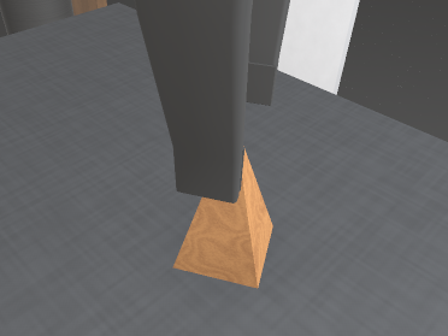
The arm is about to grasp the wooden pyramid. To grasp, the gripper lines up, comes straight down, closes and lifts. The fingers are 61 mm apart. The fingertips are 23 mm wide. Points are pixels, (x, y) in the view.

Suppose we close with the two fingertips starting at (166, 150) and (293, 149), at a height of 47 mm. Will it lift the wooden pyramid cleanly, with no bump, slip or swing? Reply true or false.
false
